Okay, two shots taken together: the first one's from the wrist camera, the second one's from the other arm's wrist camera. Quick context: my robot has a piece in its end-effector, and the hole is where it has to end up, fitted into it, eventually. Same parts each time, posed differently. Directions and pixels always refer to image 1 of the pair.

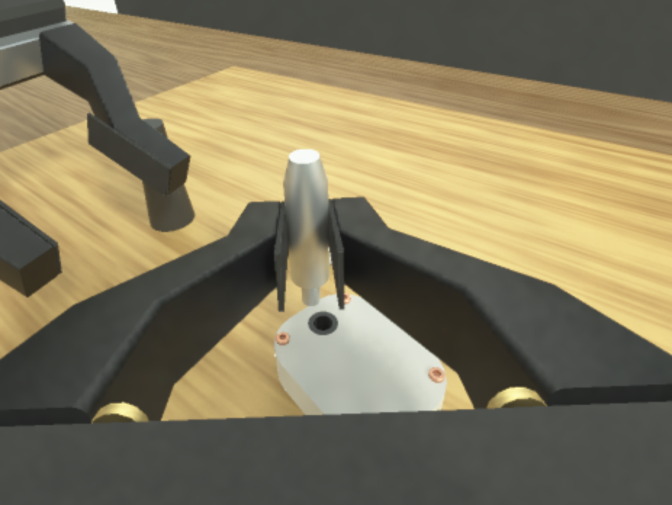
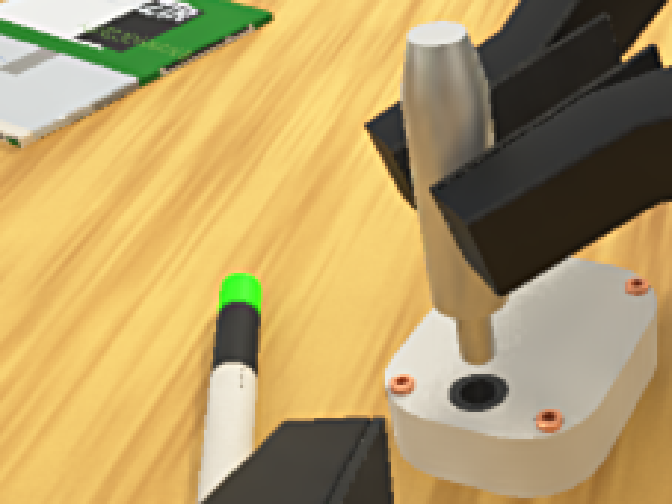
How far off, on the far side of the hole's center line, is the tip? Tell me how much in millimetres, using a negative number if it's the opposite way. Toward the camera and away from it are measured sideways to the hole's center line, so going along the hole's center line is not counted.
0.6
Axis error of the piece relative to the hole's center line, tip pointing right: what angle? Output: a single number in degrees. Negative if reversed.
0
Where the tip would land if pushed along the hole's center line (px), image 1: (312, 322)

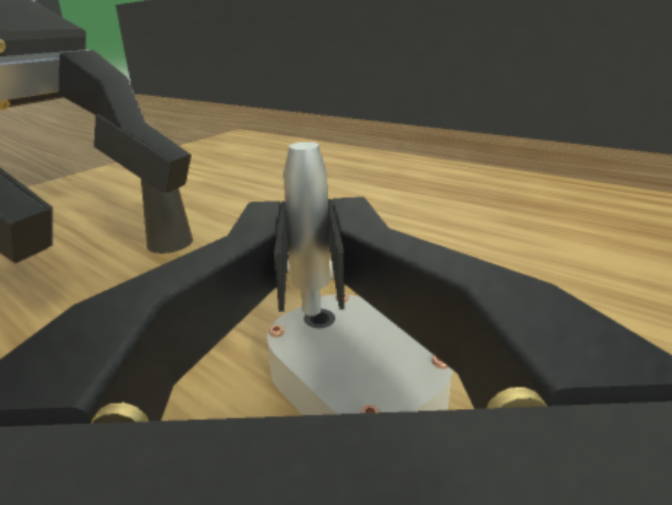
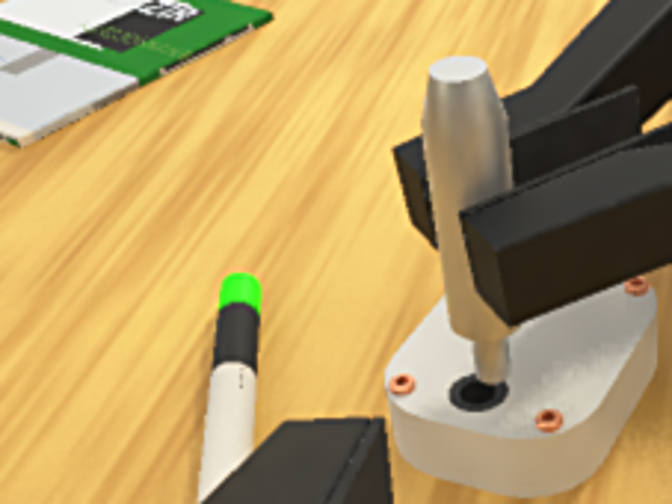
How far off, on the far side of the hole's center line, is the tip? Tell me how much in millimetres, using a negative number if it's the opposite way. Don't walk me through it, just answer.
-2.0
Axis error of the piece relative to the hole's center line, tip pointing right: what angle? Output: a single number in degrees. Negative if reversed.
0
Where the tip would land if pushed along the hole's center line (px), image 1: (312, 322)

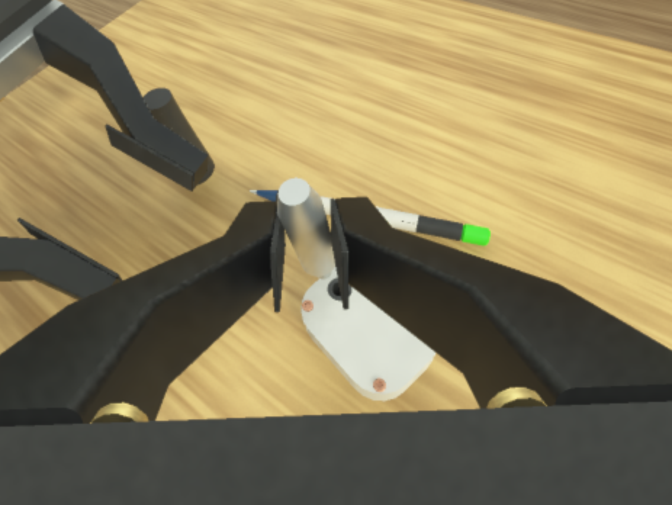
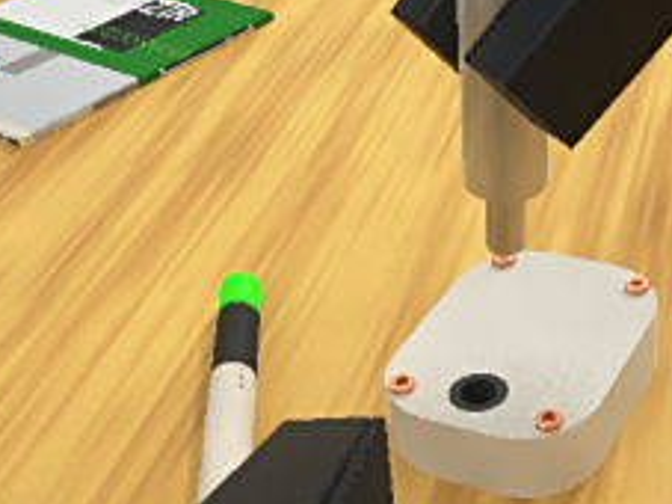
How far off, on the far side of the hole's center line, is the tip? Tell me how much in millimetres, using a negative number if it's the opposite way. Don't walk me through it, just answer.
-4.9
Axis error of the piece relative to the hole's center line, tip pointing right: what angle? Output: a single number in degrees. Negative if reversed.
3
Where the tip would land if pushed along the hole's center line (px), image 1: (329, 302)
